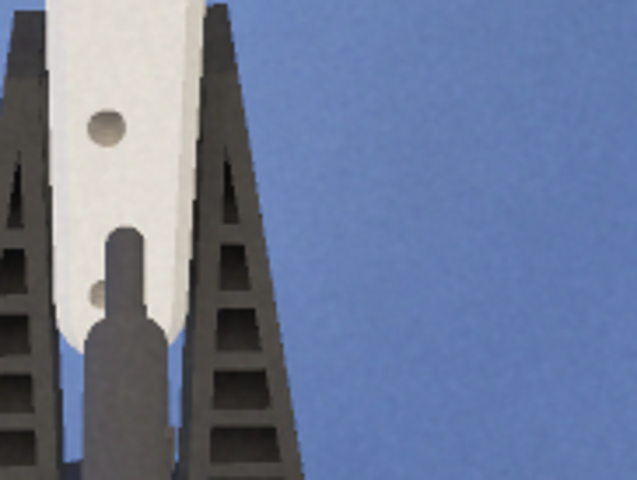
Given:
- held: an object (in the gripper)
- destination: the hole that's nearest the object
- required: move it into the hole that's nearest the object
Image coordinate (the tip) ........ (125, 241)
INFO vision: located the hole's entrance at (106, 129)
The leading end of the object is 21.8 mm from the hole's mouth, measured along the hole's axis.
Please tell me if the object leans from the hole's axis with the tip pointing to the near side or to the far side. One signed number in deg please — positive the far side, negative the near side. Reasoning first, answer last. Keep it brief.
If it were straight, the object would be seen about 31° from end-on
It's seen about 37° from end-on
Its rear end leans 37 - 31 = 6° to the far side, so its tip points to the near side
So: -6

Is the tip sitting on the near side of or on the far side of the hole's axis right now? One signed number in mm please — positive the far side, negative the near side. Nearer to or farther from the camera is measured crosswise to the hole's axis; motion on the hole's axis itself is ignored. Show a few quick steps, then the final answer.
Tip at (125, 241), hole at (106, 129)
Gap along the axis ≈ 21.8 mm
Pushed straight in, it lands at (122, 128)
Its miss has a component of 0.4 px to the near side
Scale that way ≈ 9.23 px/mm
Offset = 0.4 / 9.23 = 0.0 mm
So: 0.0

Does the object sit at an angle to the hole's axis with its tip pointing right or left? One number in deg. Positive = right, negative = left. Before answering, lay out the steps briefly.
Tip at (125, 241)
30 mm back along its center line: (126, 477)
If it were straight, that would be at (129, 448)
The difference has a component of 2.7 px left
At about 12.58 px/mm, that's 2.7 / 12.58 = 0.2 mm
Its rear end leans asin(0.2 / 30) = 0° that way
So: 0

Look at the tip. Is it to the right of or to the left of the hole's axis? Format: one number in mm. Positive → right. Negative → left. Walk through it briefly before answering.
Tip at (125, 241), hole at (106, 129)
Gap along the axis ≈ 21.8 mm
Pushed straight in, it lands at (122, 128)
Its miss has a component of 16.2 px right
Scale that way ≈ 9.58 px/mm
Offset = 16.2 / 9.58 = 1.7 mm
So: 1.7

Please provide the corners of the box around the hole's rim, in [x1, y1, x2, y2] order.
[87, 110, 126, 148]

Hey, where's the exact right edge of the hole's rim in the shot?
(126, 128)

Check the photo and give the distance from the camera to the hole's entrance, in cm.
14.9 cm
